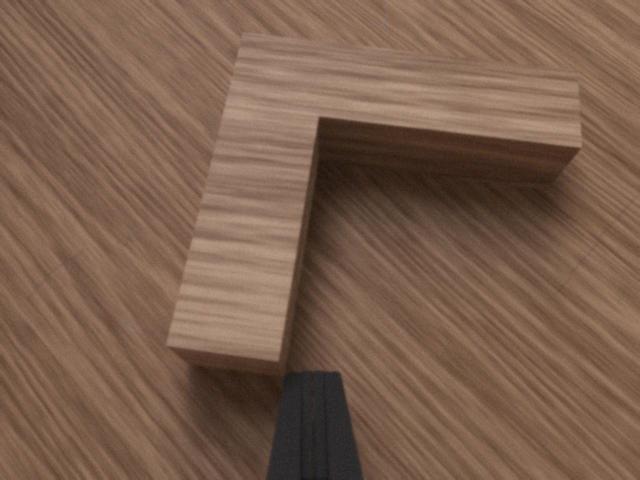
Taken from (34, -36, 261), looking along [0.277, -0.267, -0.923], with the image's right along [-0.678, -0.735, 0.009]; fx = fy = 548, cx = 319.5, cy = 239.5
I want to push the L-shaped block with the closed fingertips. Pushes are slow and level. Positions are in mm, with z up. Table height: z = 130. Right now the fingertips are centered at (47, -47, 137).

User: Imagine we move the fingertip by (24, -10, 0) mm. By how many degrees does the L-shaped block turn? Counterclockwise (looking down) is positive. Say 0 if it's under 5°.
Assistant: -12

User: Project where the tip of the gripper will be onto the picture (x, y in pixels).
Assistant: (275, 275)

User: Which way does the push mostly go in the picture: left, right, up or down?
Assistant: up

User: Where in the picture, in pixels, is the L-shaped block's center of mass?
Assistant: (343, 161)

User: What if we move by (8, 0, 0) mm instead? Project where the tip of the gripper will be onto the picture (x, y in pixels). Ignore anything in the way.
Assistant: (289, 355)
